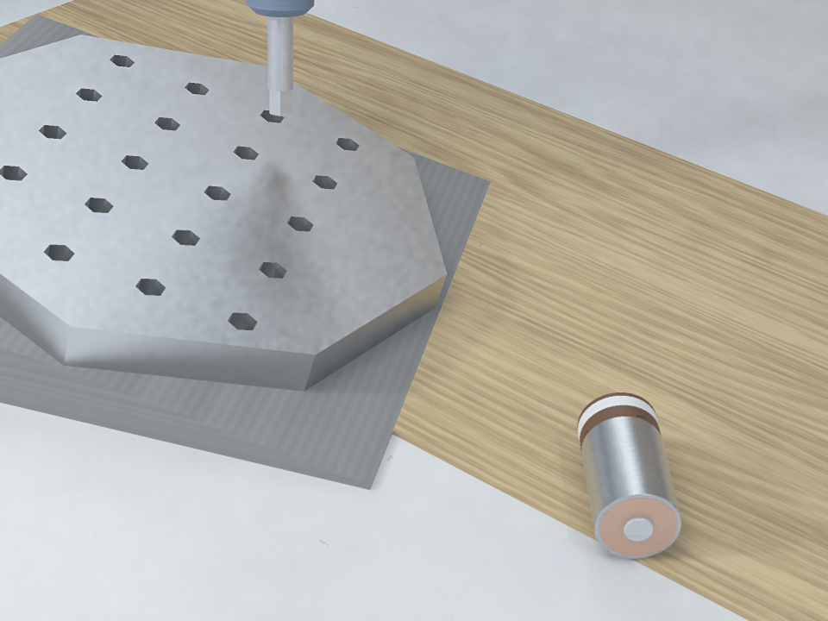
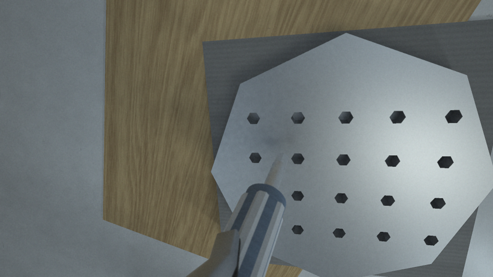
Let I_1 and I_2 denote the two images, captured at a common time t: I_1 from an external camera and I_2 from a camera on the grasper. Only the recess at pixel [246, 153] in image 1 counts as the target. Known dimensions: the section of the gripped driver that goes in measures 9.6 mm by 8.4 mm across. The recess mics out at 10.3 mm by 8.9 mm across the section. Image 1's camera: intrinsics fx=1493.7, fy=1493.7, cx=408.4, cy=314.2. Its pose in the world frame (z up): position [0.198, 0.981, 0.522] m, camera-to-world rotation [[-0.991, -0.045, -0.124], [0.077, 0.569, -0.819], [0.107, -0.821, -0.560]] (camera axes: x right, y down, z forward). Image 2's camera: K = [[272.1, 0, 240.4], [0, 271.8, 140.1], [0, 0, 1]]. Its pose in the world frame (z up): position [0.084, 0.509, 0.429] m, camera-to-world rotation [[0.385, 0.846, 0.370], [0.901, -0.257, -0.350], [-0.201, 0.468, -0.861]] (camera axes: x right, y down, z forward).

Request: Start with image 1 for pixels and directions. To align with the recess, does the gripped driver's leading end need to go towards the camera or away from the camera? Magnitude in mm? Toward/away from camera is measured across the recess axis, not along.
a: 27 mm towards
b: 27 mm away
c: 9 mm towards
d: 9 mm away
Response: c

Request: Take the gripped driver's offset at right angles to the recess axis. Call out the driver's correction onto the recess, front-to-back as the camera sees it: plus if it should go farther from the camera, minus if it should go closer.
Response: -9 mm

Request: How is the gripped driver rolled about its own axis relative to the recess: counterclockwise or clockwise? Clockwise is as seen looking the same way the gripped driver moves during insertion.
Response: Counterclockwise

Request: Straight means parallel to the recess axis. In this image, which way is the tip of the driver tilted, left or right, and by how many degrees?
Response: Right, 14 degrees

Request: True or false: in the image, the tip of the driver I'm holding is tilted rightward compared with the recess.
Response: True

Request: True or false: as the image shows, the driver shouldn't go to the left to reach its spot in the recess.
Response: False

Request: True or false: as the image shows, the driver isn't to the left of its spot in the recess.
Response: True

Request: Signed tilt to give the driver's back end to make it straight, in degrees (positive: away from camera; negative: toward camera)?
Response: -14°

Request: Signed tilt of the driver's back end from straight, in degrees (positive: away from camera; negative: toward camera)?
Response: +14°
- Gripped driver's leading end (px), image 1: (280, 113)
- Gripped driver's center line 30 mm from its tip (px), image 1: (280, 35)
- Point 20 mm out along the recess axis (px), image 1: (257, 108)
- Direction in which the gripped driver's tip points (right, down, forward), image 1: [-0.03, 0.92, 0.38]
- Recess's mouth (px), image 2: (297, 158)
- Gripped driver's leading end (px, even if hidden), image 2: (282, 157)
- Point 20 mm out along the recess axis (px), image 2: (297, 169)
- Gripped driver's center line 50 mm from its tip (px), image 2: (261, 209)
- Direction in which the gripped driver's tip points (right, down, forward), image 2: [0.36, -0.56, 0.74]
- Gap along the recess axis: 16 mm
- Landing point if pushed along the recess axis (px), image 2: (284, 149)
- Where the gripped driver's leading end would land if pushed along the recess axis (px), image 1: (271, 147)
